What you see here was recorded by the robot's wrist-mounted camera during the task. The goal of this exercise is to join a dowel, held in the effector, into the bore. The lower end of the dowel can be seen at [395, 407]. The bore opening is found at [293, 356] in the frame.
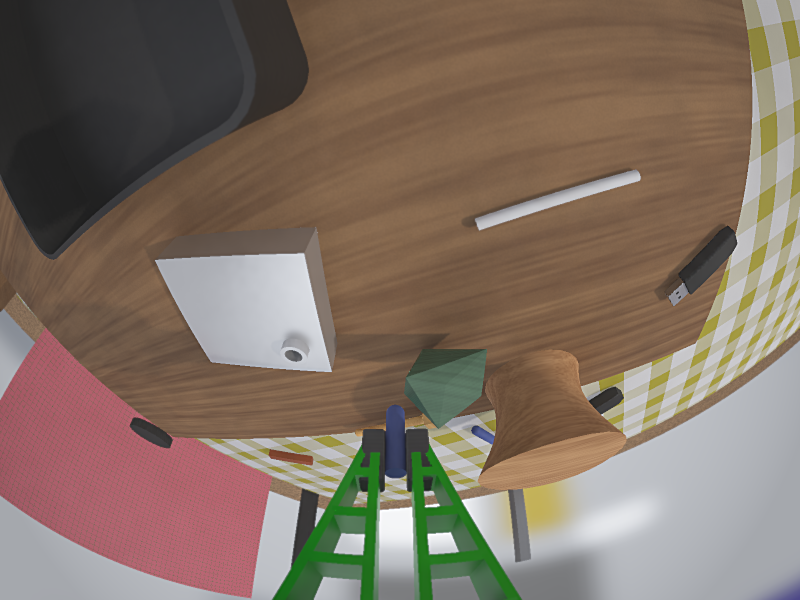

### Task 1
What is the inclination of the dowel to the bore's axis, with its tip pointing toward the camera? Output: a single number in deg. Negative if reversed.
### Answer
-14
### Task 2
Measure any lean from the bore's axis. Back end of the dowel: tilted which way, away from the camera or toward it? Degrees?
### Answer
Toward the camera, 14°
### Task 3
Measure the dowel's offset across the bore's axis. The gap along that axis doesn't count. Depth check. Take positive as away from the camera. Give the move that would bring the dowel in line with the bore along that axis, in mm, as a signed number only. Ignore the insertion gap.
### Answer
-2.9
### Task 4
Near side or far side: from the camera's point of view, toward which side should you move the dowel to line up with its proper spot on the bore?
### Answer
Near side
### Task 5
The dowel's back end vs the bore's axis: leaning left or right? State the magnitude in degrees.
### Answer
left, 1 degree
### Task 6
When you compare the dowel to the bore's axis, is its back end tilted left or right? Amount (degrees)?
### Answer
left, 1 degree
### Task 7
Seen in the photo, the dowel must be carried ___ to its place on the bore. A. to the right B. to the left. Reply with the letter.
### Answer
B
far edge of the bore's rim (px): [293, 361]
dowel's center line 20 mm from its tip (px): [395, 447]
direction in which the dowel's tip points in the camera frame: [0.00, -0.46, 0.89]
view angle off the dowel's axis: 47 degrees
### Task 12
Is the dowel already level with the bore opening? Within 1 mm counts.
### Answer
no
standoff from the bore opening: 14.7 mm
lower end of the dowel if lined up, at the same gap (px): [285, 385]
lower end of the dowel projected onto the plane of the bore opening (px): [396, 377]
